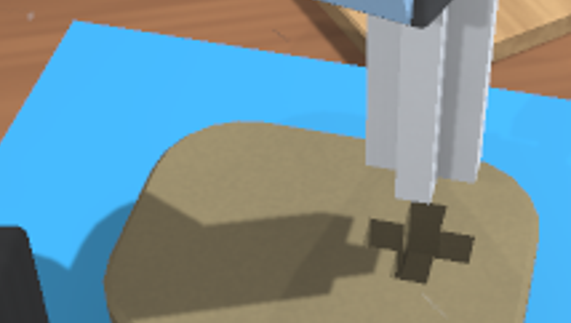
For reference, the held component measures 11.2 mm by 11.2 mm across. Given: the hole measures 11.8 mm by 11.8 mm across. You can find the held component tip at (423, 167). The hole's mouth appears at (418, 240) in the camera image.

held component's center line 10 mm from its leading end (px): (427, 93)
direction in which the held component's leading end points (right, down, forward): [-0.03, 0.64, 0.77]
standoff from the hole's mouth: 11.2 mm
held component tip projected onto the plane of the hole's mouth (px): (418, 240)
